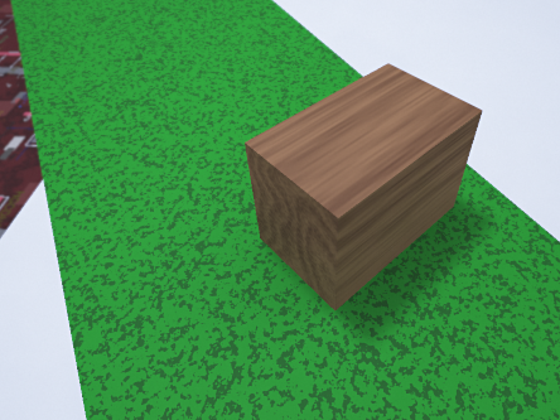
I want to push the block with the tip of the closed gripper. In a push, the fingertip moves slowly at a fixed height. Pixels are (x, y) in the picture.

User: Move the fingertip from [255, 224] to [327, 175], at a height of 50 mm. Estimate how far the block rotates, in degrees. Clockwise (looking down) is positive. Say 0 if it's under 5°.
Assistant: 0
